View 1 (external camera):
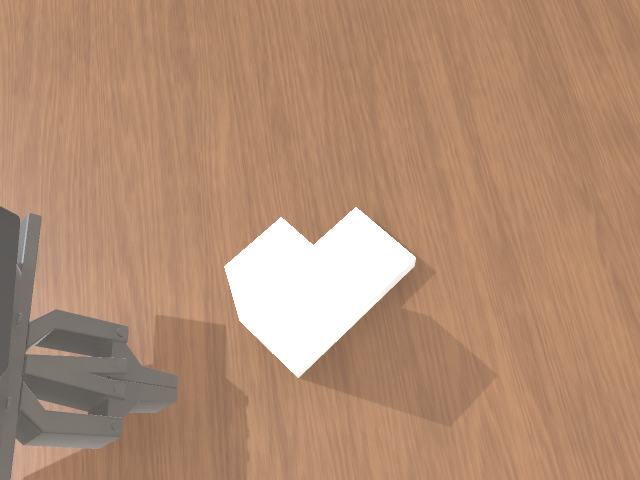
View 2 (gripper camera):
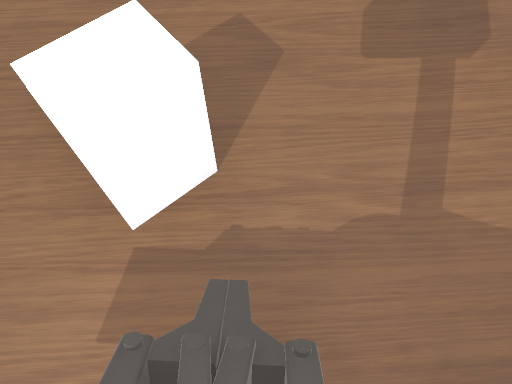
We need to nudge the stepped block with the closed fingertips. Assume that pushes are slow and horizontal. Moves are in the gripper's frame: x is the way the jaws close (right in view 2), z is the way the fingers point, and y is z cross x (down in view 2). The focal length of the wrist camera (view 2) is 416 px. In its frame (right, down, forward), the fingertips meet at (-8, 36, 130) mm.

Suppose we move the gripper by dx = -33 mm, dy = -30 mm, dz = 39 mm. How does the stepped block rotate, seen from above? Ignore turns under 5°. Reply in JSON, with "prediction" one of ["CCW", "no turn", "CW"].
{"prediction": "no turn"}

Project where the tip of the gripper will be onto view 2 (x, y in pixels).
(149, 166)

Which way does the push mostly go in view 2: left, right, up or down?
up

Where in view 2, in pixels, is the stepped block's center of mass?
(125, 122)
